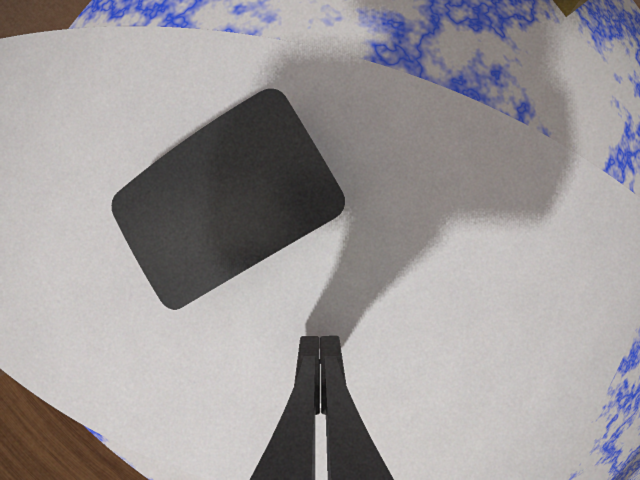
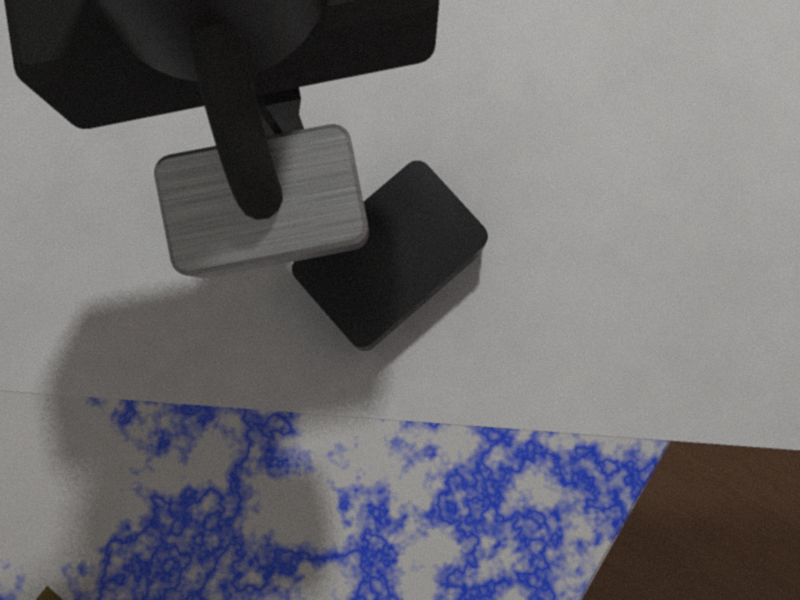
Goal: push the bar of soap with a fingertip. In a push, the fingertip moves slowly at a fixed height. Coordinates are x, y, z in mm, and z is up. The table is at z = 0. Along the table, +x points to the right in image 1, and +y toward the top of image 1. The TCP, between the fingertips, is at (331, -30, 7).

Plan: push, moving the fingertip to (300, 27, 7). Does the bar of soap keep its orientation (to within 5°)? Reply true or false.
true
